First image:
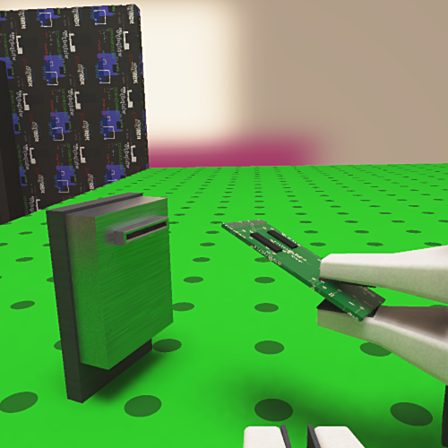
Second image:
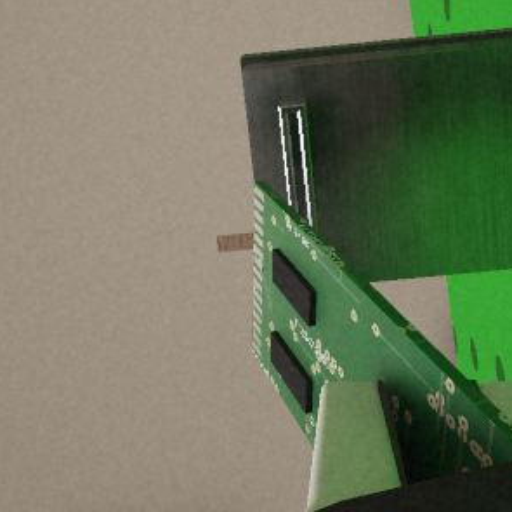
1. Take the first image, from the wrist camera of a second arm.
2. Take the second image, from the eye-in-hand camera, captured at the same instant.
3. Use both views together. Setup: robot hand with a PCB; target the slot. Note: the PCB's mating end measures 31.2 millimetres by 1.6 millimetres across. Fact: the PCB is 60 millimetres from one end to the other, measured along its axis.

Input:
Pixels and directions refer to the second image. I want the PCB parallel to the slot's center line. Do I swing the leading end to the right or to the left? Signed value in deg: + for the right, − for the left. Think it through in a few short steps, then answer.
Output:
Leading end at (257, 268)
30 mm back along its center line: (347, 383)
If it were straight, that would be at (242, 369)
The difference has a component of 106.8 px to the right
At about 8.05 px/mm, that's 106.8 / 8.05 = 13.3 mm
Its back end leans asin(13.3 / 30) = 26° that way, so its leading end points to the left
So: 26
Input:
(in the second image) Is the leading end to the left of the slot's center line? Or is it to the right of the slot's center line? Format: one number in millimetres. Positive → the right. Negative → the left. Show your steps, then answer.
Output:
Leading end at (257, 268), slot at (299, 182)
Gap along the axis ≈ 46.0 mm
Pushed straight in, it lands at (270, 186)
Its miss has a component of 29.4 px to the left
Scale that way ≈ 4.38 px/mm
Offset = 29.4 / 4.38 = 6.7 mm
So: -6.7
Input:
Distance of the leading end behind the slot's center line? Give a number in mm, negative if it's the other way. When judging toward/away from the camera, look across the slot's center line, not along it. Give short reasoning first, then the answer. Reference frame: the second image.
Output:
The second image: leading end at (257, 268), slot at (299, 182)
The first image: leading end at (242, 222), slot at (148, 230)
Let g be the gap along the axis, d the offset away from the second image's camera, and s the offset to the right in the second image
s ≈ -6.7 mm
In the second image it looks 14.0 mm out along the axis: 0.28 g + 0.96 d + 0.07 s = 14.0
In the first image it looks 36.9 mm out along the axis: 0.83 g - 0.56 d + 0.04 s = 36.9
Solving: g = 45.9 mm, d = 1.7 mm
So: 1.7
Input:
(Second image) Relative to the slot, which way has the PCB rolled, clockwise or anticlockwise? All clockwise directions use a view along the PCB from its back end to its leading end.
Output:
Clockwise
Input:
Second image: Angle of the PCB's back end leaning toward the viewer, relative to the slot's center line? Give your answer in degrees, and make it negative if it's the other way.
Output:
-6
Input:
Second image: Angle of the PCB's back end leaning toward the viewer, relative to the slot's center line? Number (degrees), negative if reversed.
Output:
-6
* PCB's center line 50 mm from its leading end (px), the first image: (348, 293)
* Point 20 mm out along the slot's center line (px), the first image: (187, 233)
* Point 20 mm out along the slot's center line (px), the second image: (299, 210)
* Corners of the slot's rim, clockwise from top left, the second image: (287, 114), (297, 113), (311, 247), (302, 248)
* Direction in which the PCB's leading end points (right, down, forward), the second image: [-0.43, -0.27, 0.86]
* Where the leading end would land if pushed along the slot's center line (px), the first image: (147, 215)
